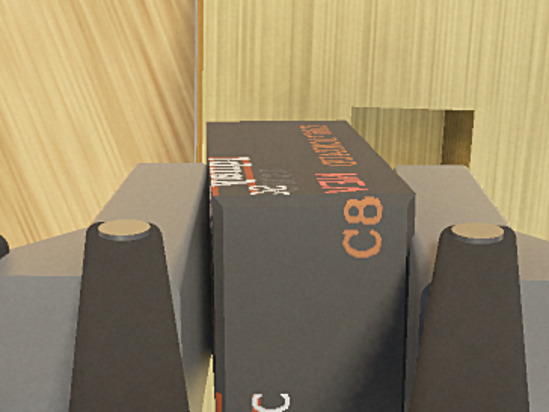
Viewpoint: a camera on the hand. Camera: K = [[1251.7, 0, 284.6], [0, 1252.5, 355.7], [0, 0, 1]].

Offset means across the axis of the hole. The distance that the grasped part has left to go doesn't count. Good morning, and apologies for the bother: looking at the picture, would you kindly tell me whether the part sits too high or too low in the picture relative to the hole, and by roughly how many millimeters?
Too high, by 5.7 mm
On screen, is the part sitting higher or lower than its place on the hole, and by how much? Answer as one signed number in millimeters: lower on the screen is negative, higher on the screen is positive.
+5.7 mm
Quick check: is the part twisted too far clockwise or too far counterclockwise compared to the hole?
counterclockwise
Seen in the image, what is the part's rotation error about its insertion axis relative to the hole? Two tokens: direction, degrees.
anticlockwise 2
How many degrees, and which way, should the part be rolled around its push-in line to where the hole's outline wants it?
2° clockwise.
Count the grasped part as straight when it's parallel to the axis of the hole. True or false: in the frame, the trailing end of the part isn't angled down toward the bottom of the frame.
True
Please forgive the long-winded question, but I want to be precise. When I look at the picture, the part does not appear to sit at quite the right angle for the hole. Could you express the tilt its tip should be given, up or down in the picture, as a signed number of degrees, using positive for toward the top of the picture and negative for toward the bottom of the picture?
+4°
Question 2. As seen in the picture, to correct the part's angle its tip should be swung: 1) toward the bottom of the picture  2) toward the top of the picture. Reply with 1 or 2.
2
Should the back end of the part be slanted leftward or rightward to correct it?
It should be slanted leftward.
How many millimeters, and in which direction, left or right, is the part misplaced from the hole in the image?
23.0 mm, left
